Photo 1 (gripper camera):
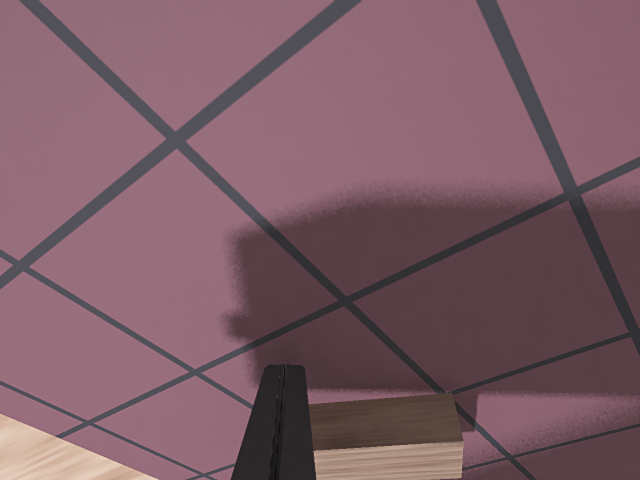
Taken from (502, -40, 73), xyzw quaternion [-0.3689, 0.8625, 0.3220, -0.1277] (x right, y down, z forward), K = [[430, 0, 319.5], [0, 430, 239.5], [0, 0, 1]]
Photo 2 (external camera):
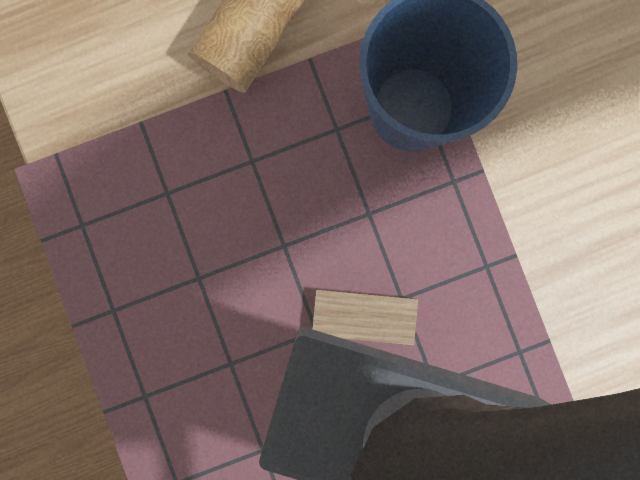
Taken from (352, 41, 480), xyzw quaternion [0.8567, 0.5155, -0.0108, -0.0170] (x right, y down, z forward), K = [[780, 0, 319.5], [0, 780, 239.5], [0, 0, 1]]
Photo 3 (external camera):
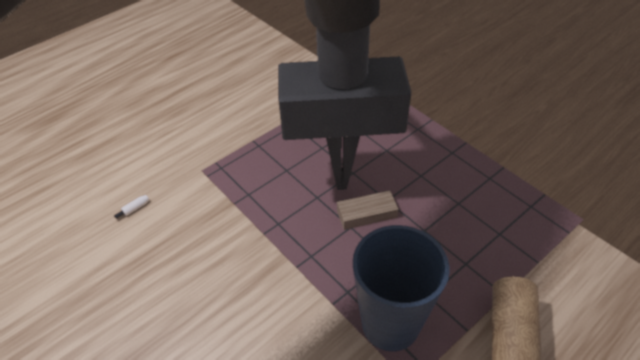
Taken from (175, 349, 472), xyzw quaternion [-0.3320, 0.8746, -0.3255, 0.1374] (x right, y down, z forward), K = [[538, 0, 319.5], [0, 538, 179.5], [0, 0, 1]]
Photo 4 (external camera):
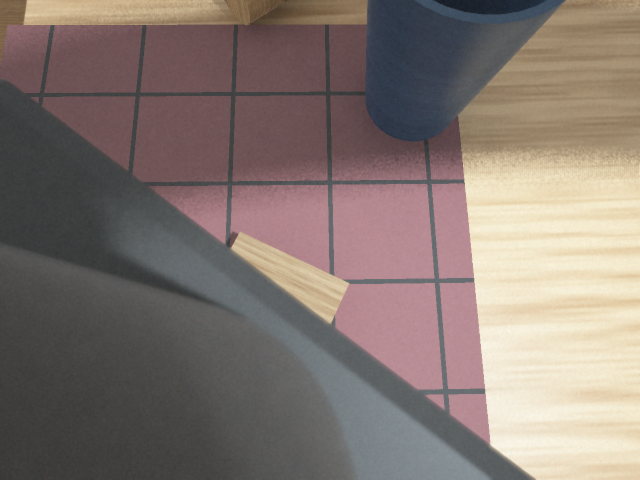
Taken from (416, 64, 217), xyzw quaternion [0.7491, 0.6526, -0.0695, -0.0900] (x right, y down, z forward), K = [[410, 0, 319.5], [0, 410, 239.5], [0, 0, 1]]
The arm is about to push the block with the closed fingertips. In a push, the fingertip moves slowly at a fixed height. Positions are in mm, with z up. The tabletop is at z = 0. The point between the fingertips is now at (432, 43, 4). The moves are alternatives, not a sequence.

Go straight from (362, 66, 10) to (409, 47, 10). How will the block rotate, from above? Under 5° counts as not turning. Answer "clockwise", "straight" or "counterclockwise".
clockwise

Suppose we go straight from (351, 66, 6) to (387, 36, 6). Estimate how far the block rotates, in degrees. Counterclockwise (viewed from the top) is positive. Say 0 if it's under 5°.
40

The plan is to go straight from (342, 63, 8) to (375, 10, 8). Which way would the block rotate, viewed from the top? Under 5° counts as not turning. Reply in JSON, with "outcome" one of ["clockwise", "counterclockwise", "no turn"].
{"outcome": "counterclockwise"}
